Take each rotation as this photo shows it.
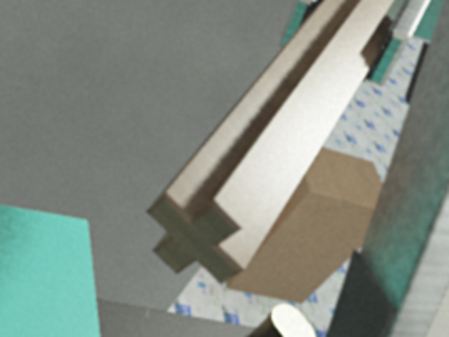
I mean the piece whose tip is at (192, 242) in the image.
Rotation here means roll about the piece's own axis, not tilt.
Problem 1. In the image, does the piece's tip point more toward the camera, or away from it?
Toward
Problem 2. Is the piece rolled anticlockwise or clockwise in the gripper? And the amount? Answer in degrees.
Clockwise, 25°
